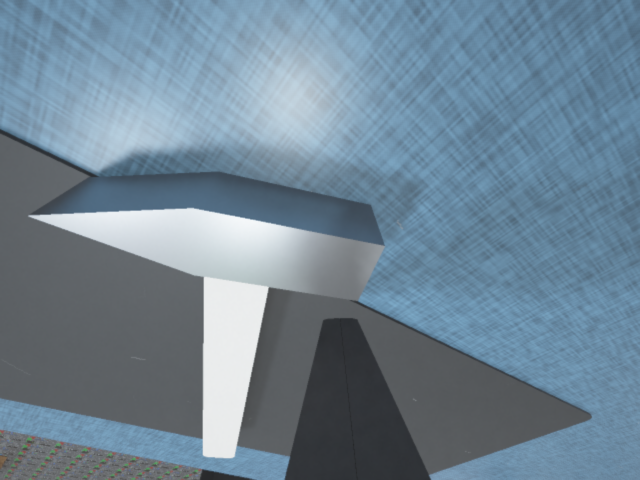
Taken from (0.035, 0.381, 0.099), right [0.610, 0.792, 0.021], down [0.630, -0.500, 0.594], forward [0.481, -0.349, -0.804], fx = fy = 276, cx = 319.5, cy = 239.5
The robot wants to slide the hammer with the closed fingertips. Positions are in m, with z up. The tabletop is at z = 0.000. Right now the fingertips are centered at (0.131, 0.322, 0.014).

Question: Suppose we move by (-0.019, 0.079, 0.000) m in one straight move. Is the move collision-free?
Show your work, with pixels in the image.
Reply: Path of the gripper's tip: (339, 320) to (488, 206)
Height above the table: 0.014 m to 0.014 m
Nothing is in the way.
Answer: Yes

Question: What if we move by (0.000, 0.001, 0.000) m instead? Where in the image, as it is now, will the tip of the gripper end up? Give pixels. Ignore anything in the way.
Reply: (340, 320)

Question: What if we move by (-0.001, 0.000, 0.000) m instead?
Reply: (339, 319)
